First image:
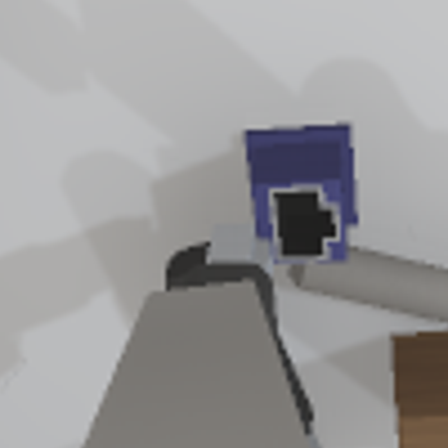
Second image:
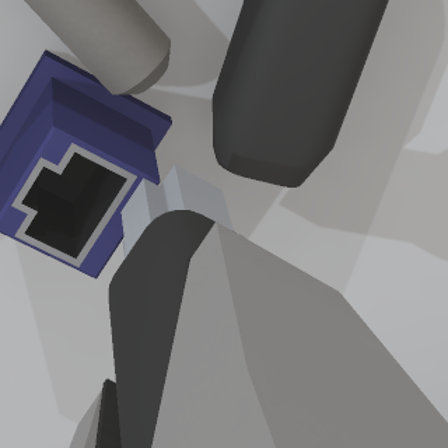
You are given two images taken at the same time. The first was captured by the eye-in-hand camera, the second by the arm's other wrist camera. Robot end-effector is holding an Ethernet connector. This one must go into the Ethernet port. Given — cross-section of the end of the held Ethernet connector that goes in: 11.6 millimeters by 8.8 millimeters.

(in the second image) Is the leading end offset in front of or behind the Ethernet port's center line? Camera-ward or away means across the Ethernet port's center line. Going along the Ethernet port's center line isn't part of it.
behind
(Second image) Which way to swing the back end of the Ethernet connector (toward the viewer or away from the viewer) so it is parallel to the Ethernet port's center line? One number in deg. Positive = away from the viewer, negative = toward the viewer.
0
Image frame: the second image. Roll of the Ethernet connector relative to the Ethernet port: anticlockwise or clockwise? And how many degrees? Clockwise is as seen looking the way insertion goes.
clockwise, 1 degree
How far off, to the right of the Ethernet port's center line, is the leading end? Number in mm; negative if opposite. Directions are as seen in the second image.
11.1
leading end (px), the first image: [238, 254]
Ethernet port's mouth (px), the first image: [299, 224]
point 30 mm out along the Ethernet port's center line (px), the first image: [292, 329]
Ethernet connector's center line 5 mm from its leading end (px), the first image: [235, 269]
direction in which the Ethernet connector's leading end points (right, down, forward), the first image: [0.06, -0.58, 0.81]
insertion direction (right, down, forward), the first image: [0.06, -0.58, 0.81]
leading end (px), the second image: [172, 214]
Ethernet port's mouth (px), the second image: [75, 206]
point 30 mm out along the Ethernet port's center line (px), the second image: [82, 342]
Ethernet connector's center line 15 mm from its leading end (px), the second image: [183, 276]
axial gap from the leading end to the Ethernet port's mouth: 0.1 mm
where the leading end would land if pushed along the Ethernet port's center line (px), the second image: [171, 214]
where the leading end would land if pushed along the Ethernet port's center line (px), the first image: [238, 253]
